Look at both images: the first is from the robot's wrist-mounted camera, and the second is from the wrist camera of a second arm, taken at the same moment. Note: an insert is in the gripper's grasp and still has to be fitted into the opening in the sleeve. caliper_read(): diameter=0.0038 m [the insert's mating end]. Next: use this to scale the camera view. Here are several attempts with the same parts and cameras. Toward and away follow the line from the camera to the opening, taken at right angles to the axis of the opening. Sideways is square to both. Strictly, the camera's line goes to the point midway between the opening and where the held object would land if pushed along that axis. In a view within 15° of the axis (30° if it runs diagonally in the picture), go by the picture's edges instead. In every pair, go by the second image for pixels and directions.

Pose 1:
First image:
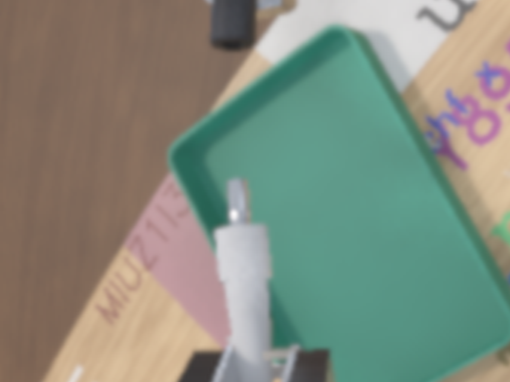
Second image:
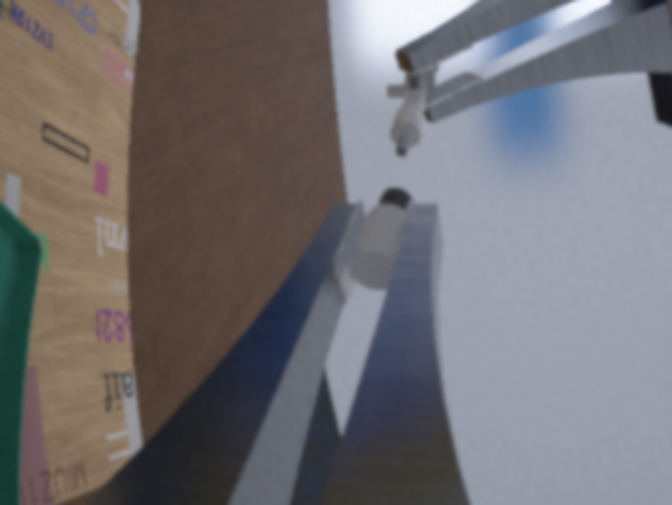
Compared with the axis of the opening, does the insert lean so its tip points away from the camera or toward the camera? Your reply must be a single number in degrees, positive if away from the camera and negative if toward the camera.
3

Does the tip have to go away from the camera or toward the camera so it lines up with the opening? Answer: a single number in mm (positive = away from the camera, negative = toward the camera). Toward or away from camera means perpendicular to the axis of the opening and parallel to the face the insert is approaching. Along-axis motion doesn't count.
-2.3
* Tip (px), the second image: (401, 152)
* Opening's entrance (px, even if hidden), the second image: (397, 200)
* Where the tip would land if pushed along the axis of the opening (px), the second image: (382, 202)

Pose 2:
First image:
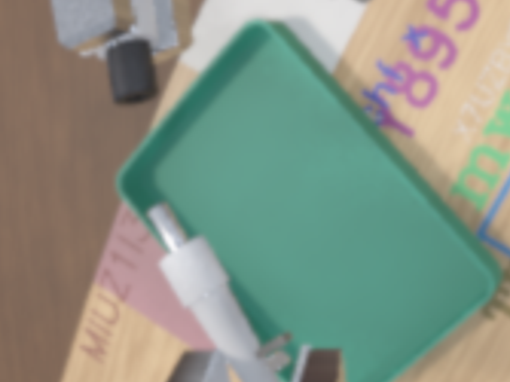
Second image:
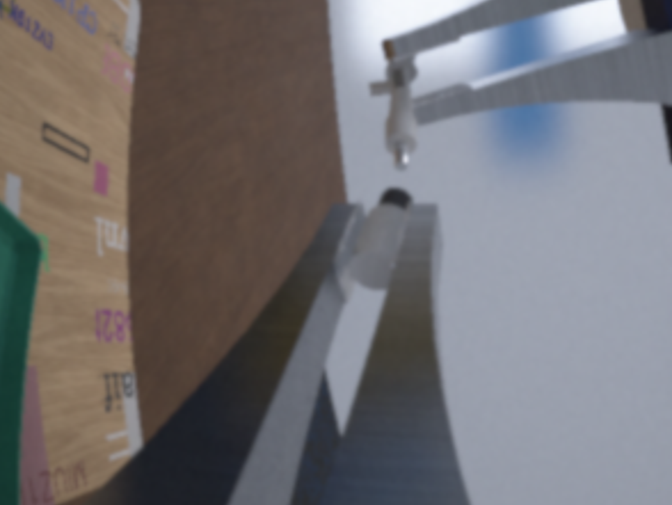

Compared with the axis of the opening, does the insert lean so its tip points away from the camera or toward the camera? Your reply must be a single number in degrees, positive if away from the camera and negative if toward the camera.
10

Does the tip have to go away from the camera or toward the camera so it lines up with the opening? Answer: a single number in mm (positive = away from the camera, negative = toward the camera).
-3.4
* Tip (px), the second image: (401, 166)
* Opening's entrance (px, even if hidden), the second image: (397, 200)
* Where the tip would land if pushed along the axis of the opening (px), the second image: (386, 207)

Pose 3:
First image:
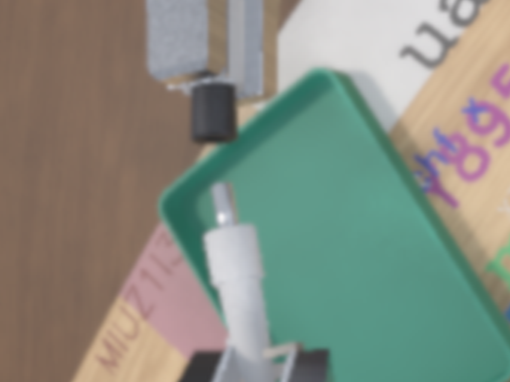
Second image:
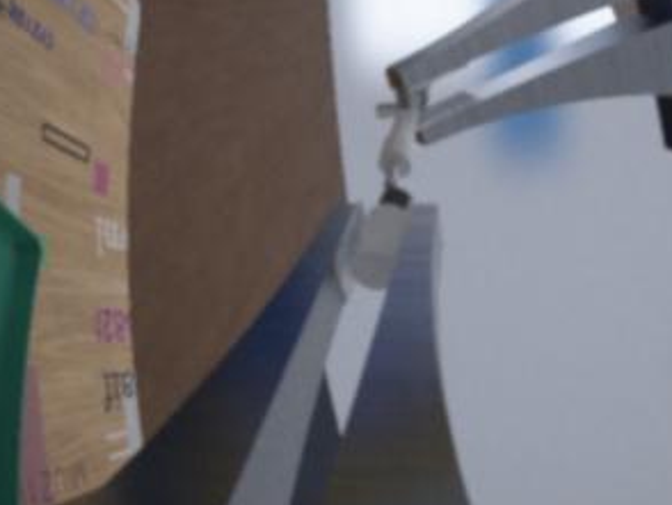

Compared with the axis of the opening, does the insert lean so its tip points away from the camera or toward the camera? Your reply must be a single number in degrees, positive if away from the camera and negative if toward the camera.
6

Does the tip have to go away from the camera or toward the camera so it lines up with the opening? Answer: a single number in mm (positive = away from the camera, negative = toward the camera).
-2.5
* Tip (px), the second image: (389, 186)
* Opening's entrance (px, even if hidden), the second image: (397, 200)
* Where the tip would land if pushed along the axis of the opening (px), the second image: (383, 203)

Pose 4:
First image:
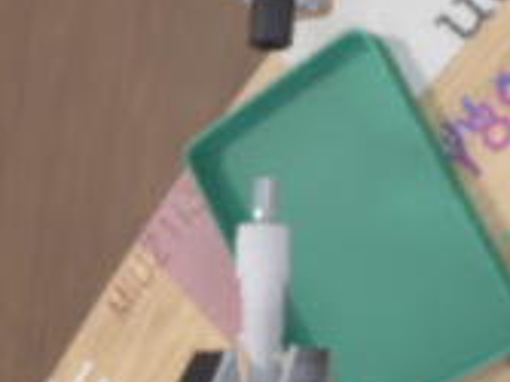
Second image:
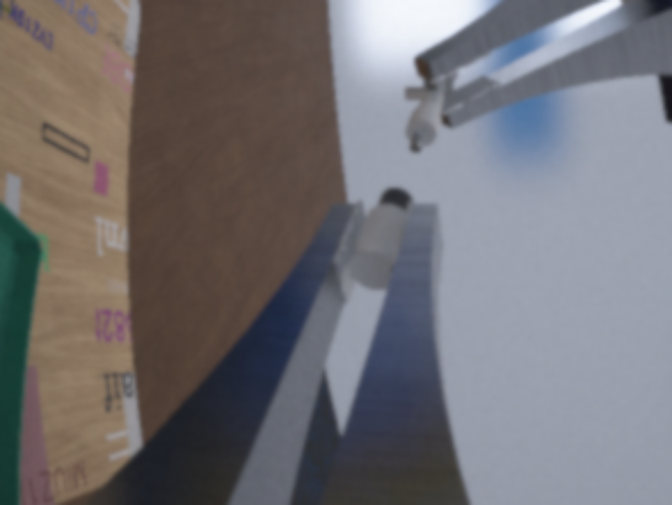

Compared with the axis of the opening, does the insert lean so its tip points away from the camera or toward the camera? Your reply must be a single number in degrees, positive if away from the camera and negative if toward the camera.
0

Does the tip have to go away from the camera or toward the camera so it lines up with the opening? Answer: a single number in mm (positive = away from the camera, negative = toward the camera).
0.0
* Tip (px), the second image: (415, 148)
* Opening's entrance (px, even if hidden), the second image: (397, 200)
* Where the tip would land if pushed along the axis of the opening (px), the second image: (397, 200)
